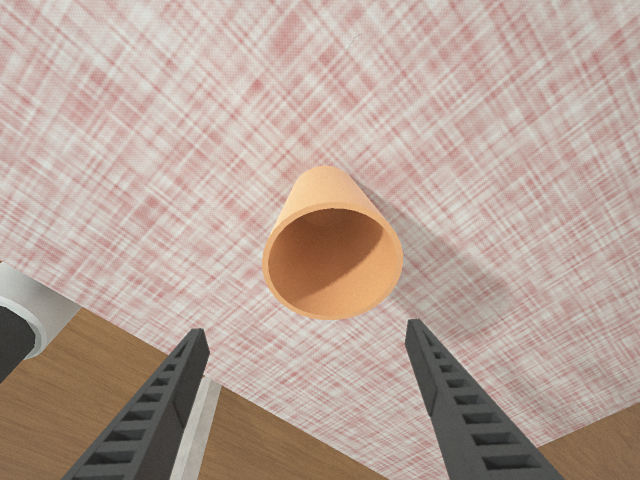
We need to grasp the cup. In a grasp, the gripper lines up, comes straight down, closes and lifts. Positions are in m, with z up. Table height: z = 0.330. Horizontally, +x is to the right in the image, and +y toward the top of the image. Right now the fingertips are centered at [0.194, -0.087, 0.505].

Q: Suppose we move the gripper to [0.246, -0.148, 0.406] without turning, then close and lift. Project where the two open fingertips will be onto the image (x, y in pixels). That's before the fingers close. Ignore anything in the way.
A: [330, 296] and [430, 292]

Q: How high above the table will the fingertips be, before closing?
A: 0.076 m

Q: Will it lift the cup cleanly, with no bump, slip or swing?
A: No.
